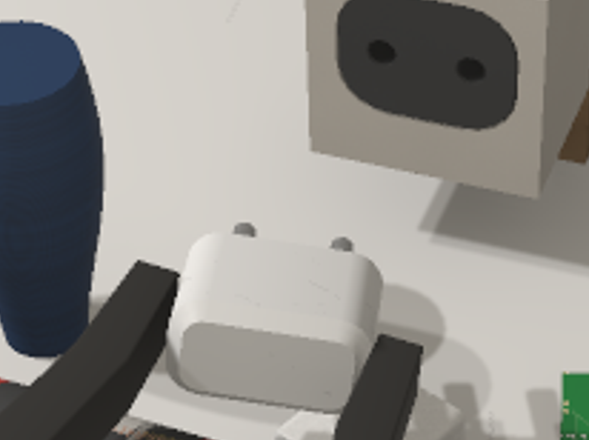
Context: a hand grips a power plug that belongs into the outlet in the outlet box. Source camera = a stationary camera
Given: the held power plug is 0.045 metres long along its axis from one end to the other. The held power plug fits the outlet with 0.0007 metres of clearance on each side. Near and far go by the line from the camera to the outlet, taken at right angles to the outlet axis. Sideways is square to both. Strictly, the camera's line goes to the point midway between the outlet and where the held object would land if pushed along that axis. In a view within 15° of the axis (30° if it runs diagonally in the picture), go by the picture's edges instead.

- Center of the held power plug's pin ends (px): (293, 238)
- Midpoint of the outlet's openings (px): (426, 62)
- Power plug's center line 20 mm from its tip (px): (282, 292)
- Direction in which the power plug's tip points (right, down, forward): [0.06, -0.53, 0.85]
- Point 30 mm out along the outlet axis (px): (378, 150)

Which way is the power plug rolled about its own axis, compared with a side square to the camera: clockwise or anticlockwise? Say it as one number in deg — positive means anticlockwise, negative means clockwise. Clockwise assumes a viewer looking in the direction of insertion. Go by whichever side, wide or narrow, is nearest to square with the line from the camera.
4

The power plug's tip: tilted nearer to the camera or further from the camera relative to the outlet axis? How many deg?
16° further

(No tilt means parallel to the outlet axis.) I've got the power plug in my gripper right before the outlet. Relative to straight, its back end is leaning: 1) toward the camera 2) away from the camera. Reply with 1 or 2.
1

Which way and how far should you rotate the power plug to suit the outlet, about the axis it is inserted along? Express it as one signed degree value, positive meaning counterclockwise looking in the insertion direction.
+6°

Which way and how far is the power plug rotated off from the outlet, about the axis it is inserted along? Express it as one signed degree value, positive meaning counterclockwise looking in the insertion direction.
-6°

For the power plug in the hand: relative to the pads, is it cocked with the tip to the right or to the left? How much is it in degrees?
13° left

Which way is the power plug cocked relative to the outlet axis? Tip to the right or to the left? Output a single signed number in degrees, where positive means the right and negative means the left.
-9

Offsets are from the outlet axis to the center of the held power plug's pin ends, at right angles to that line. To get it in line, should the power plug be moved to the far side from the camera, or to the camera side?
To the camera side, 15.8 mm.

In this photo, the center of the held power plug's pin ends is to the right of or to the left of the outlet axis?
Left
